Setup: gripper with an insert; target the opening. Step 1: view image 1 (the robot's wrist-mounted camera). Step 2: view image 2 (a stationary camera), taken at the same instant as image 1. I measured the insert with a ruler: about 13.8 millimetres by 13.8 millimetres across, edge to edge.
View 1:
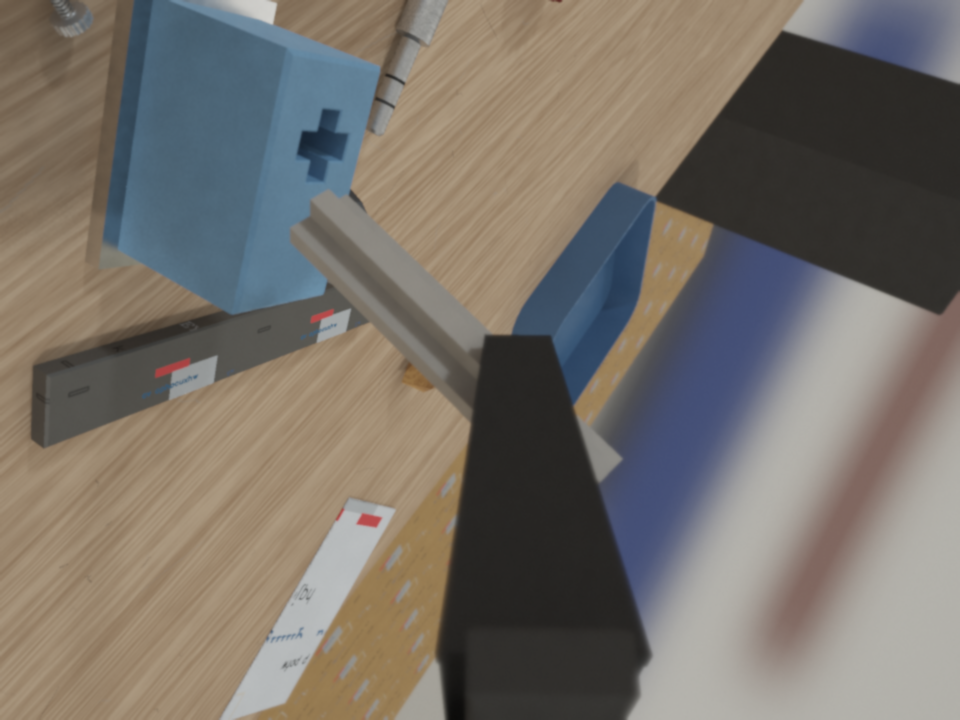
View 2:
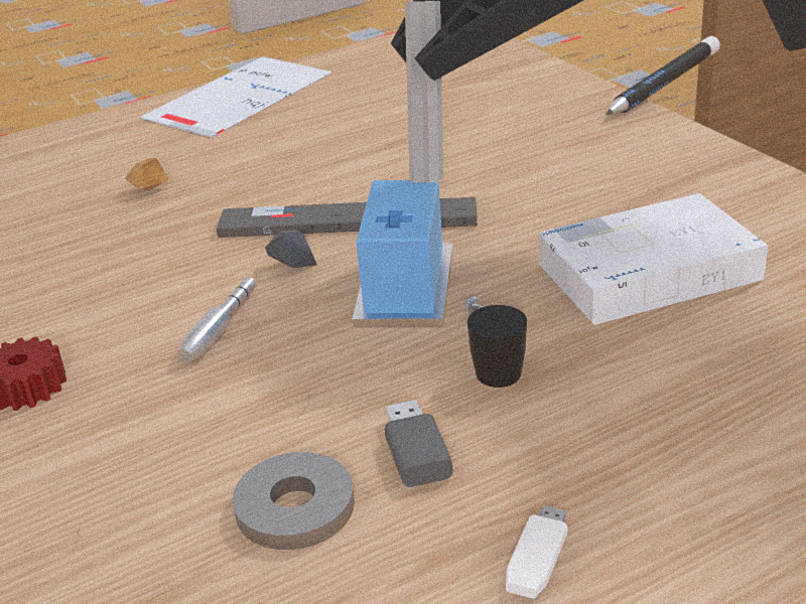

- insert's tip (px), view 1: (318, 217)
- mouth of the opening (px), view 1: (323, 147)
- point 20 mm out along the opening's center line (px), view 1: (400, 181)
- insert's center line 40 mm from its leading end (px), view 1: (462, 359)
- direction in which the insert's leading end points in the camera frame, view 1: [-0.70, -0.68, 0.21]
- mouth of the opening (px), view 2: (394, 218)
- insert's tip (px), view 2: (426, 180)
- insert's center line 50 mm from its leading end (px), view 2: (423, 58)
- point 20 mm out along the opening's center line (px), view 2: (390, 175)
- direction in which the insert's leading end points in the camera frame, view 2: [0.03, 0.96, 0.27]
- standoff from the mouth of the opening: 12.8 mm
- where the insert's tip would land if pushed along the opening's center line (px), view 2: (428, 207)
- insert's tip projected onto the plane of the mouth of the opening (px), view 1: (269, 193)
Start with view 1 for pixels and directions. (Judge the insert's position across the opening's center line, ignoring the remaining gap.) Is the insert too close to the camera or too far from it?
Too close
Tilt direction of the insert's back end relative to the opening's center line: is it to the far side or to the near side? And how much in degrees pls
far side, 5 degrees
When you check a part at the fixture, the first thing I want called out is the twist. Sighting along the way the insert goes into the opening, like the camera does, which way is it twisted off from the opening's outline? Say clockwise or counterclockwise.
counterclockwise
